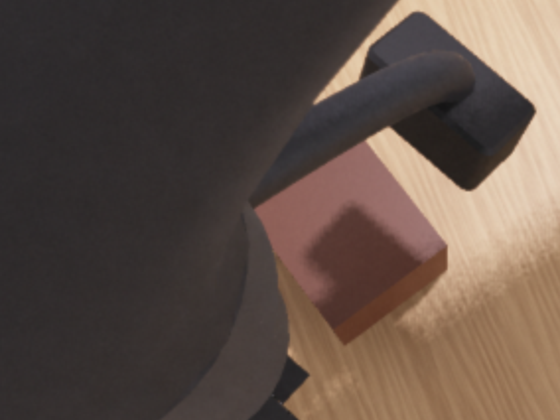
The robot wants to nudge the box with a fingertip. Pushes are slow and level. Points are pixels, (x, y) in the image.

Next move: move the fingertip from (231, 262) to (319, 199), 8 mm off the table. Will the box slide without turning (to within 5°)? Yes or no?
No

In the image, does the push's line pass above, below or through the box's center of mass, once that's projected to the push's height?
Above it

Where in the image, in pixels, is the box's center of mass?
(348, 237)
